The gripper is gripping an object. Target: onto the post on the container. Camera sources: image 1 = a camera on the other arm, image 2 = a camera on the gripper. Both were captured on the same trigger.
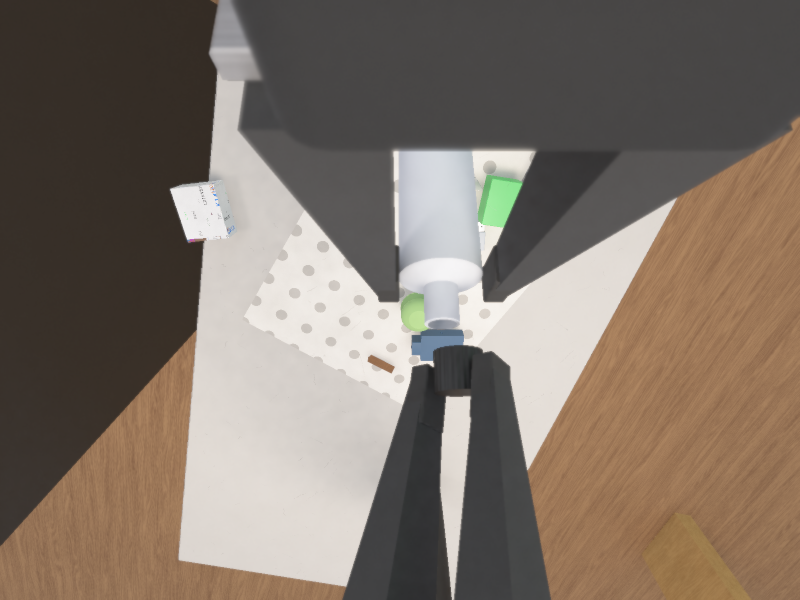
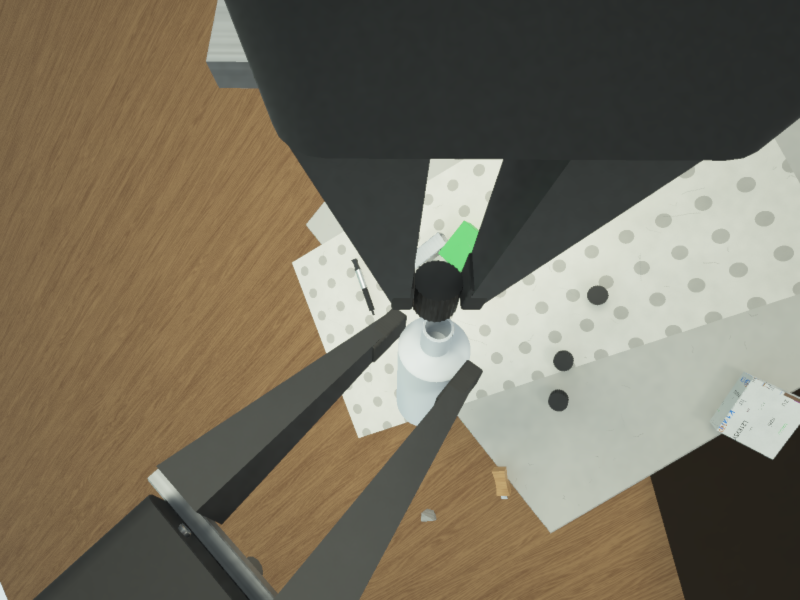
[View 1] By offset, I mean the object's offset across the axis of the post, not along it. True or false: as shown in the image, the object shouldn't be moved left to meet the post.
False
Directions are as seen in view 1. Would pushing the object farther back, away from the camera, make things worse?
Yes
